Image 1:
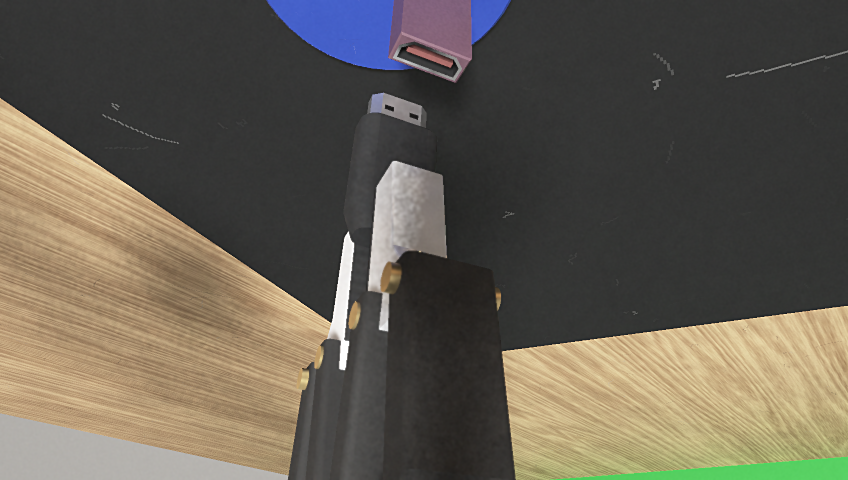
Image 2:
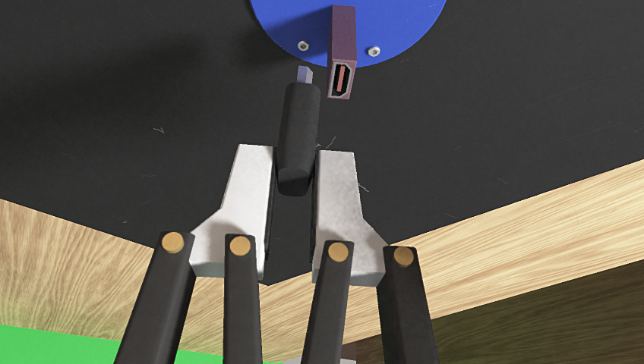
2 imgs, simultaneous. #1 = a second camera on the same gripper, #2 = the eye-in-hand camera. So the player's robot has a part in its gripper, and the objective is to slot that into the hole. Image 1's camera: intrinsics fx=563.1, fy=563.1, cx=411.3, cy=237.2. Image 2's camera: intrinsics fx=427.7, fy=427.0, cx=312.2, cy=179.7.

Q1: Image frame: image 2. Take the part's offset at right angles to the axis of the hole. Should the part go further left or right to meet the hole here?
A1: right
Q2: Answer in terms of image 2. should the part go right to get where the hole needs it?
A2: yes
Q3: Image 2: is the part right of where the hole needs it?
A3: no
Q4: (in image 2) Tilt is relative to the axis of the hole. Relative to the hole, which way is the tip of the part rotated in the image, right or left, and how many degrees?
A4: Right, 2 degrees
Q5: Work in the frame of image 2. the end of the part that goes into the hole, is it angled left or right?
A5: right
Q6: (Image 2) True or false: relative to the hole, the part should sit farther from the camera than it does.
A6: True
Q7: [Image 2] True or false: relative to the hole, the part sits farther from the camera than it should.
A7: False
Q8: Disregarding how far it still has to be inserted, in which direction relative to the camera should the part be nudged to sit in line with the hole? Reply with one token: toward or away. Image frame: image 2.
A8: away
